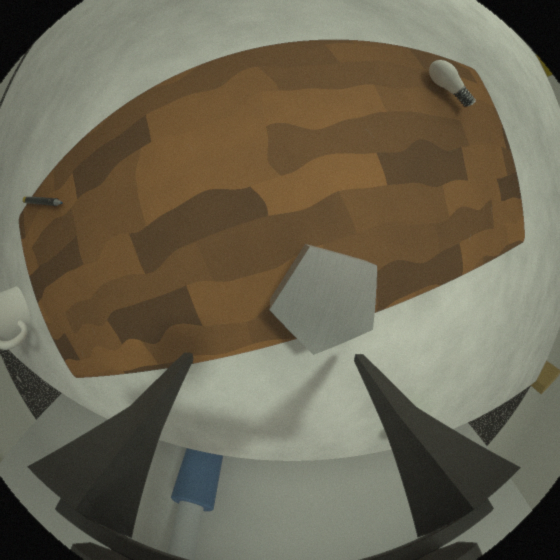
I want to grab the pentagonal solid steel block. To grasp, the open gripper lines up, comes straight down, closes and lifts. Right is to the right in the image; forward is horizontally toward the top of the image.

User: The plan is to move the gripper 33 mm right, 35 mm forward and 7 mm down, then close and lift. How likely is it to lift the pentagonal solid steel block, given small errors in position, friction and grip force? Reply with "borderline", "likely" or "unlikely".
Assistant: likely
